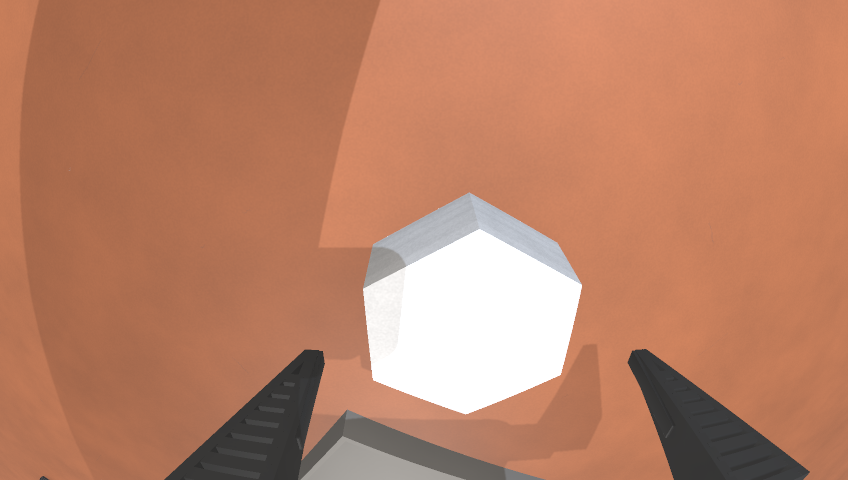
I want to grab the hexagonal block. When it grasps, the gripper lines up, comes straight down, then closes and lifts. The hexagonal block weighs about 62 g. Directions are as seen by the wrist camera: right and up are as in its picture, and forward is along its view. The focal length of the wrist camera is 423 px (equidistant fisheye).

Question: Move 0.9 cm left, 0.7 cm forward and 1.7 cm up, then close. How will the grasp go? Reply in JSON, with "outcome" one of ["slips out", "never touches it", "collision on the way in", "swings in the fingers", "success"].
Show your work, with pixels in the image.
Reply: Open fingertips: (298, 293) and (598, 299)
Their height above the table: 1.1 cm
Way in: clear.
The fingers overlap it by 1.3 cm from their tips.
Width at the pads: 5.6 cm
Once gripped, the pads press on it head-on.
Weight: about 62 g
Center of mass: (468, 311), 0.4 cm horizontally from the middle of where it's gripped
The pads can hold that.
Answer: {"outcome": "success"}

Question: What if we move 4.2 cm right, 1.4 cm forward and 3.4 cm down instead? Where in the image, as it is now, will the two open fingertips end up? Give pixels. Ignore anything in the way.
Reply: (466, 442) and (696, 418)
